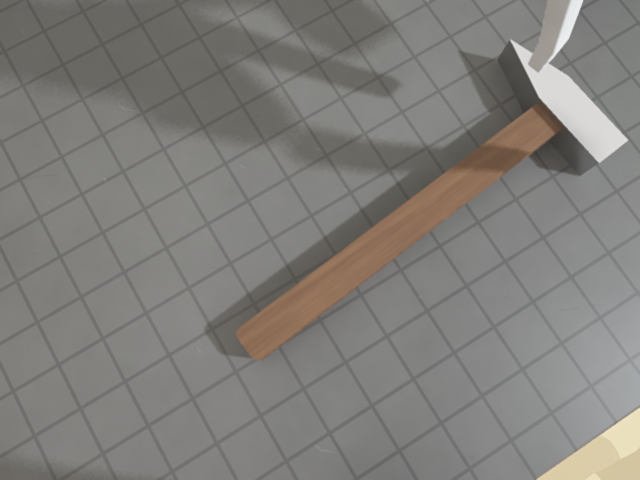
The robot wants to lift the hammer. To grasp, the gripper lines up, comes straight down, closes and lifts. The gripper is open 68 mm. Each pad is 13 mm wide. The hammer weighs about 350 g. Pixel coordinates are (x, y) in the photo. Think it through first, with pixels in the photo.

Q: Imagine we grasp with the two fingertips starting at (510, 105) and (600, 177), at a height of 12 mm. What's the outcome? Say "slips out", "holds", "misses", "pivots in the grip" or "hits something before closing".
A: Way in: clear.
The fingers overlap it by 12 mm from their tips.
Width at the pads: 52 mm
Once gripped, the pads press on it about 10° from head-on.
Weight: about 350 g
Center of mass: (540, 129), 14 mm horizontally from the middle of where it's gripped
The pads can hold that.
Answer: holds
